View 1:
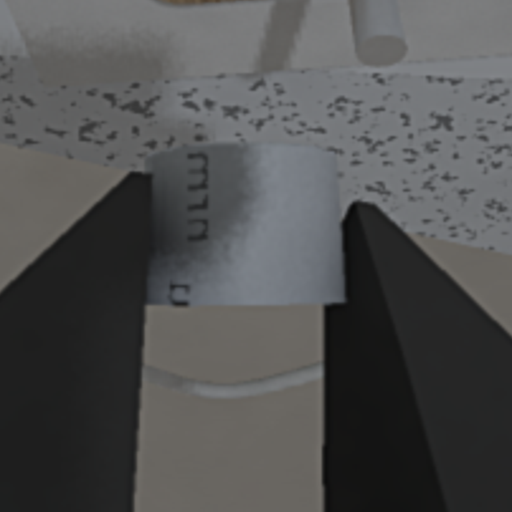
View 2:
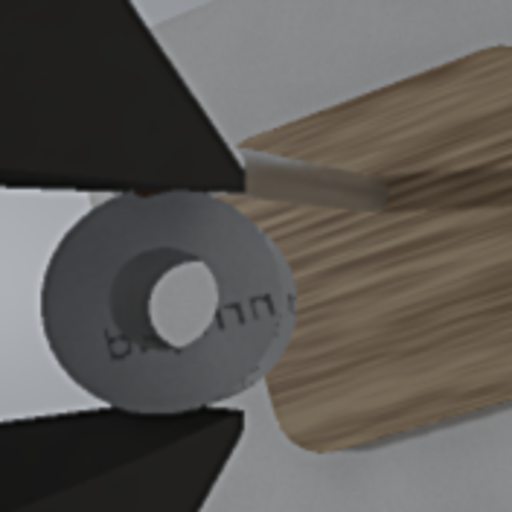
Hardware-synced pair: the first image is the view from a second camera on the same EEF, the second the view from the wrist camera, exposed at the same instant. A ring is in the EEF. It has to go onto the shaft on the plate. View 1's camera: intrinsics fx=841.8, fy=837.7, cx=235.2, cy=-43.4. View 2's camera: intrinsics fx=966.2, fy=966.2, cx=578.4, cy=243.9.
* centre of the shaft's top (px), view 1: (381, 51)
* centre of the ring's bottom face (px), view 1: (240, 157)
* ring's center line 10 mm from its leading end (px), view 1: (242, 237)
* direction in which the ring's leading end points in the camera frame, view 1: [-0.01, -0.93, 0.37]
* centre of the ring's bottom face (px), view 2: (196, 306)
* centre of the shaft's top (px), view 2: (222, 169)
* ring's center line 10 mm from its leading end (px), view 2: (179, 302)
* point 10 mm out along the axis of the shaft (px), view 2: (178, 162)
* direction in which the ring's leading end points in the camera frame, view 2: [-0.18, 0.11, 0.98]
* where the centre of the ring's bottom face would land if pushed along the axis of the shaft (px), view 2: (262, 301)
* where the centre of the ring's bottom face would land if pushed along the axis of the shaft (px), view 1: (240, 64)

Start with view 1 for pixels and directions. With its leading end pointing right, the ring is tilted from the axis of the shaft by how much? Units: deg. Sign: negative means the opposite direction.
2

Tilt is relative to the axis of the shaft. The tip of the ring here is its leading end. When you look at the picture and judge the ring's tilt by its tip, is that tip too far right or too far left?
The tip is too far right.

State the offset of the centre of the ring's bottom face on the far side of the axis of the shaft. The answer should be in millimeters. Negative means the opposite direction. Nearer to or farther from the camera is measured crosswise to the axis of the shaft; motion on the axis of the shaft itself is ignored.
1

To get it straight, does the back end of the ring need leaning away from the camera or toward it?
Toward the camera

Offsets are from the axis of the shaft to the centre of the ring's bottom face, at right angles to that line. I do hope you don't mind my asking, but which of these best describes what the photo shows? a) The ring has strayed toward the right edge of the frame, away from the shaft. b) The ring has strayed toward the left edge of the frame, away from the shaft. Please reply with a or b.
b

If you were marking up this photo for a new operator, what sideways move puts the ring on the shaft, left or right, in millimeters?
Right, 20 mm

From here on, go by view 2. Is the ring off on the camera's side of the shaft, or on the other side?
the camera's side

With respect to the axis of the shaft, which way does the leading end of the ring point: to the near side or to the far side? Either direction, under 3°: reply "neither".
far side

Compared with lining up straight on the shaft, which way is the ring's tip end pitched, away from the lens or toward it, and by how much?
Away from the lens, 23°
